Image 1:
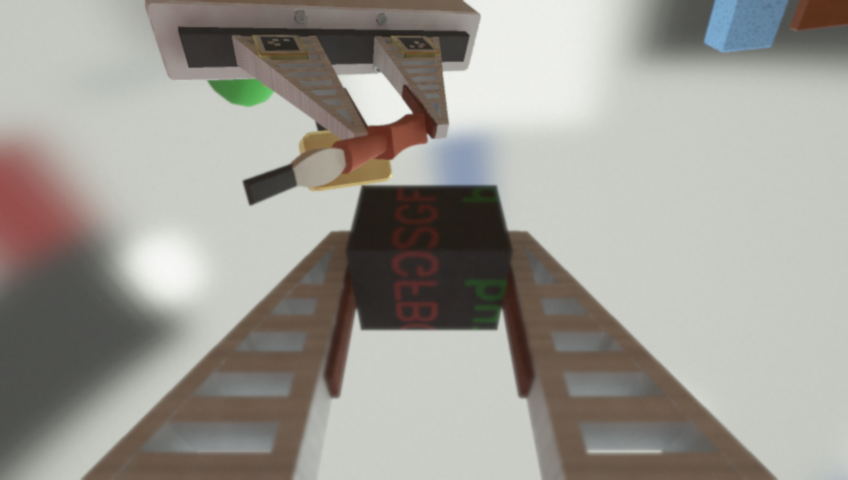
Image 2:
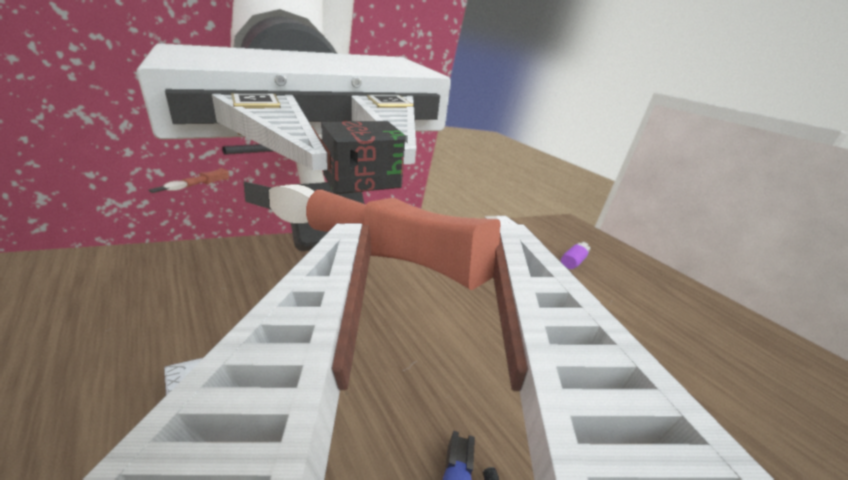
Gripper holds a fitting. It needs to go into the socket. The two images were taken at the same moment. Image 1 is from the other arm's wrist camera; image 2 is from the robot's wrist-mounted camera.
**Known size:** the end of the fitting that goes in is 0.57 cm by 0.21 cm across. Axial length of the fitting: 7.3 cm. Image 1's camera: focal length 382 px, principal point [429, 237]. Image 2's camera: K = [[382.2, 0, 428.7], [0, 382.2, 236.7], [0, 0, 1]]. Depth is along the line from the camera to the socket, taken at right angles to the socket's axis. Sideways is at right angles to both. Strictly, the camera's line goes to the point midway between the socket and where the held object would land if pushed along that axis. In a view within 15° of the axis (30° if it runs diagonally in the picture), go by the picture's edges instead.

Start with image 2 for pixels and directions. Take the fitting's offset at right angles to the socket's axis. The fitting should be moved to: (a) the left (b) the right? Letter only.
b
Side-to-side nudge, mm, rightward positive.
31 mm
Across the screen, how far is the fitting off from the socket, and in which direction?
31 mm to the left
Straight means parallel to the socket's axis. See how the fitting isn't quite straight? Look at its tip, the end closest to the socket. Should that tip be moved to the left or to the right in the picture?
Right
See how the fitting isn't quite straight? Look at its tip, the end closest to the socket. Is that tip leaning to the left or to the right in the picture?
Left
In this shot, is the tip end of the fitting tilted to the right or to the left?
It's tilted to the left.
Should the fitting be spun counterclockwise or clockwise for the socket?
Counterclockwise
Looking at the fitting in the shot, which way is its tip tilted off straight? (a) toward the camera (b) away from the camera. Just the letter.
b
